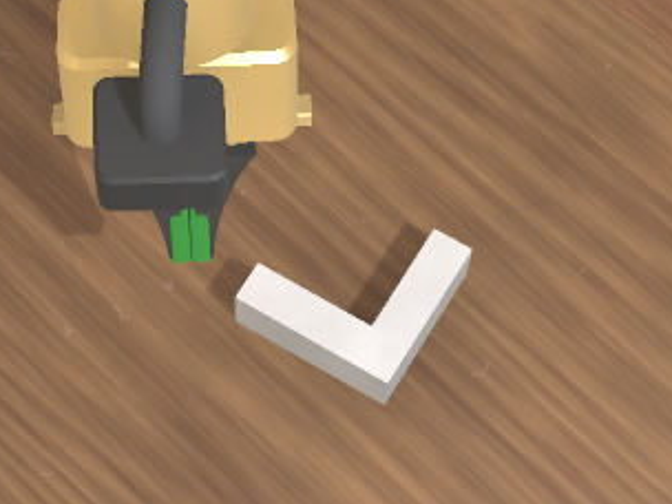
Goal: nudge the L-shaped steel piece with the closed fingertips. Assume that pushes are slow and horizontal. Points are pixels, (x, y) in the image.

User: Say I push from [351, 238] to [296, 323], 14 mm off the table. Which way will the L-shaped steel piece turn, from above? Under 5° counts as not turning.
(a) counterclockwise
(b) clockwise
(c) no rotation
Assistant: a
